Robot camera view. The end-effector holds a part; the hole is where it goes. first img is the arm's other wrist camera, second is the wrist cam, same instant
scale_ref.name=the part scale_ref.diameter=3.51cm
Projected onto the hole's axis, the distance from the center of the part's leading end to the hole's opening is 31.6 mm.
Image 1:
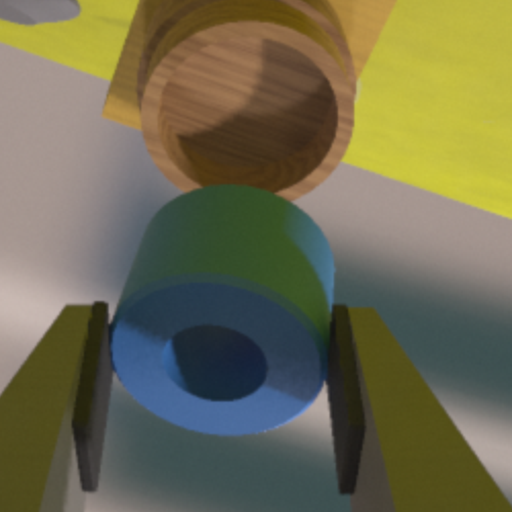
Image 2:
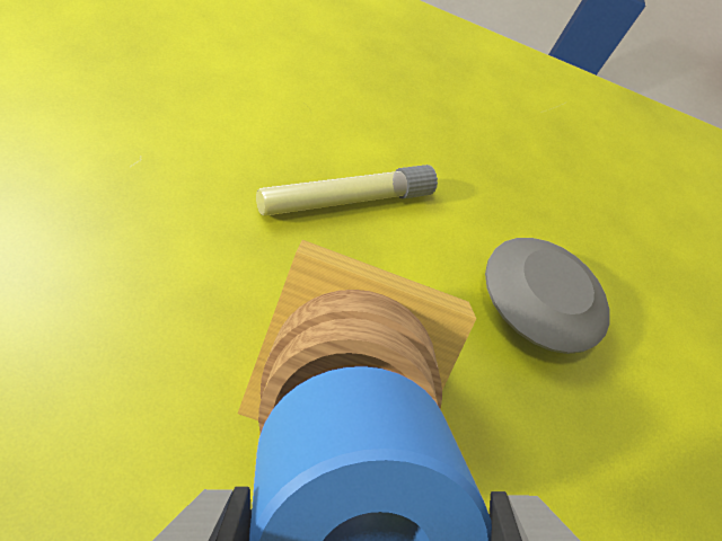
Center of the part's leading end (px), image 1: [236, 267]
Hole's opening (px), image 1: [247, 121]
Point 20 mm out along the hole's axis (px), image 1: [250, 173]
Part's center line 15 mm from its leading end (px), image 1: [224, 321]
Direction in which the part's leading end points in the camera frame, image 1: [0.13, -0.42, 0.90]
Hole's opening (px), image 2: [348, 423]
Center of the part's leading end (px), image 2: [354, 454]
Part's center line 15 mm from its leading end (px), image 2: [364, 510]
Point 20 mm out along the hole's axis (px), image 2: [344, 475]
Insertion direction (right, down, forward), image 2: [0.02, -0.29, 0.96]
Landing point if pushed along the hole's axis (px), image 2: [359, 375]
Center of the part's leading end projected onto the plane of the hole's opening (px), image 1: [234, 174]
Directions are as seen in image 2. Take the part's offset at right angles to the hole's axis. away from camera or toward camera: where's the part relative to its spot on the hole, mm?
toward camera, 13 mm
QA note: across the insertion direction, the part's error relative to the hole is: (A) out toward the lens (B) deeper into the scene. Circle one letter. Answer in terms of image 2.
A
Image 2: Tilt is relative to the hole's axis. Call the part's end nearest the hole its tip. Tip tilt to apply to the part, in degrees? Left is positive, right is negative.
-8°
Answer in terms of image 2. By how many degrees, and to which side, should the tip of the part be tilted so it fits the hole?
8° to the right
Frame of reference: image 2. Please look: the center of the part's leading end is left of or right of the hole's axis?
Right
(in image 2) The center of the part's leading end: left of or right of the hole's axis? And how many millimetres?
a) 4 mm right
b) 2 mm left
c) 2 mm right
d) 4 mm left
c
